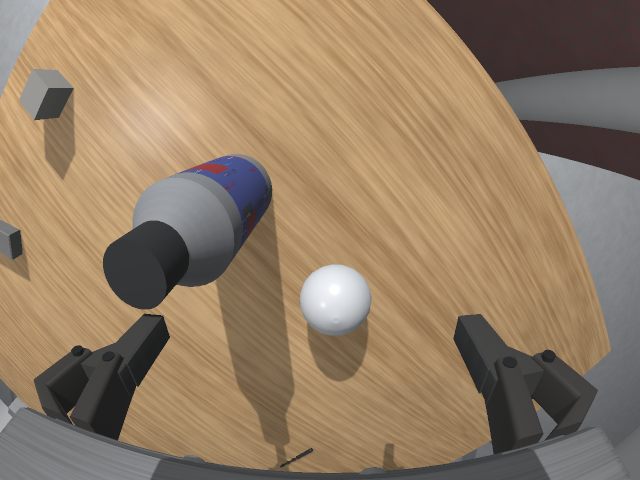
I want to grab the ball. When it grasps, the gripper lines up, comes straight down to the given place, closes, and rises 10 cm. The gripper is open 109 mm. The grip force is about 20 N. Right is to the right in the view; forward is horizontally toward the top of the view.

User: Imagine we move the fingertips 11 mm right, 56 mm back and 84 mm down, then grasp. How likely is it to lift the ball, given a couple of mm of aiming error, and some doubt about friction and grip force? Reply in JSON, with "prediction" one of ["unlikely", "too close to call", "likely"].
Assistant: {"prediction": "unlikely"}
